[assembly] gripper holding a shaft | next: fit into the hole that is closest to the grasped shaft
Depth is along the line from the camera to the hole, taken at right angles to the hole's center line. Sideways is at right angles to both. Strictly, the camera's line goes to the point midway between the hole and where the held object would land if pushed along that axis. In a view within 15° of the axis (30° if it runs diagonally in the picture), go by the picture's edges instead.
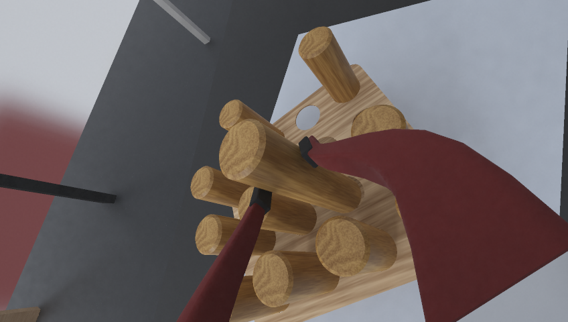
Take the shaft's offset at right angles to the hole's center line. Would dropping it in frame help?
No

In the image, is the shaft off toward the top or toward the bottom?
Bottom

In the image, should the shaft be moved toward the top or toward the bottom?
Top

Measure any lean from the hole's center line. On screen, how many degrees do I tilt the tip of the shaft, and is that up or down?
2°, down
